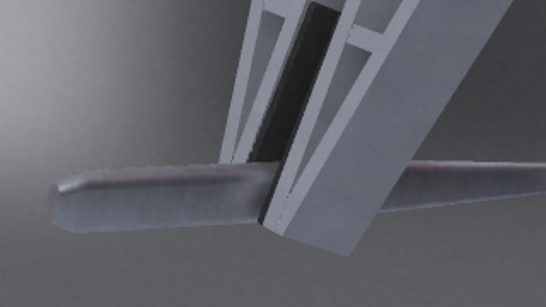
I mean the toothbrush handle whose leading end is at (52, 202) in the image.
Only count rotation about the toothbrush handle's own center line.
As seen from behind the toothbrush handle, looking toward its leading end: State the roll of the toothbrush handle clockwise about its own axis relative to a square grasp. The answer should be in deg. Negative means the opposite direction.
-11
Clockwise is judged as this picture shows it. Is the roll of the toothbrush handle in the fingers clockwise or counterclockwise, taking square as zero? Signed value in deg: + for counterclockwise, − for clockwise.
-11
